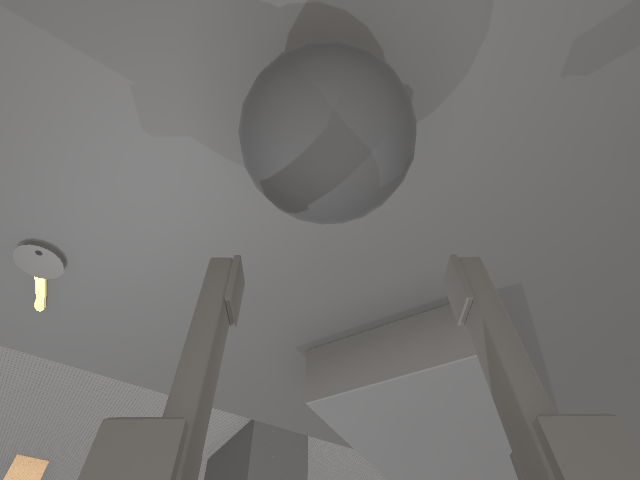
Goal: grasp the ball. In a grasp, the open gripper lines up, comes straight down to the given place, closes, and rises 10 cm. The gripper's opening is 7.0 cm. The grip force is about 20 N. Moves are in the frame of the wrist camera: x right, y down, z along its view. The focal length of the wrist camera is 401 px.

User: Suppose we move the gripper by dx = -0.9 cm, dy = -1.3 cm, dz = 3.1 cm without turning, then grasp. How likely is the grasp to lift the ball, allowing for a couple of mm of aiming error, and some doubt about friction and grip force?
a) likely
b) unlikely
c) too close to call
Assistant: b
